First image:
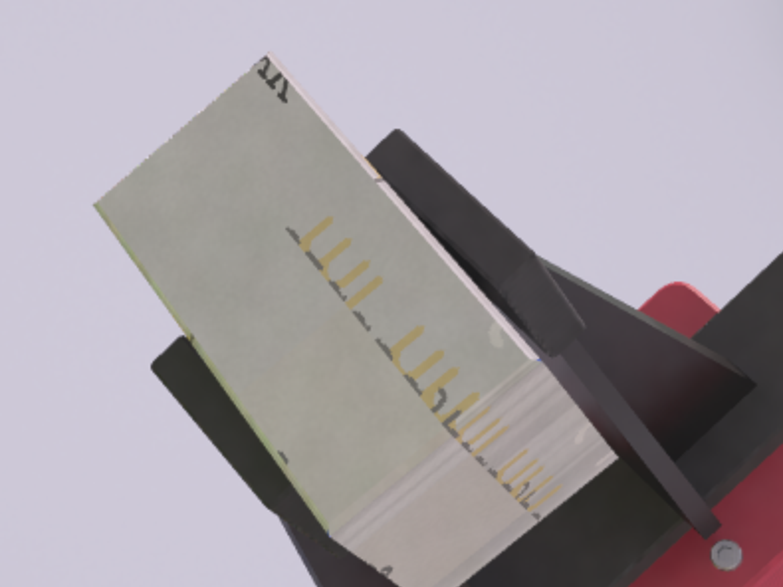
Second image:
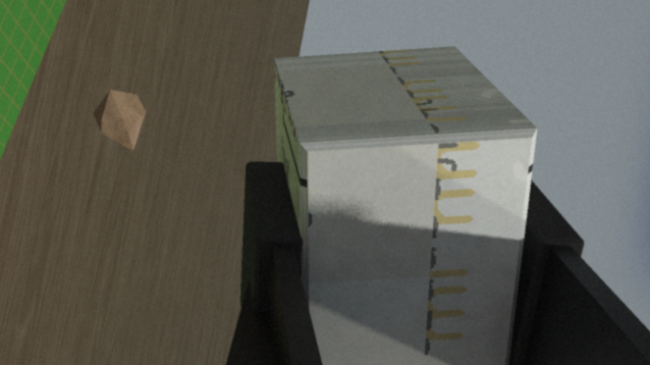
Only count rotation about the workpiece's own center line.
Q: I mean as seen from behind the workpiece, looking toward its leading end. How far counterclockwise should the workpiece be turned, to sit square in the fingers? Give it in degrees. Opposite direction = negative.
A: -4
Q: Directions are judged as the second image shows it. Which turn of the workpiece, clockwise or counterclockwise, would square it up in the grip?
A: clockwise
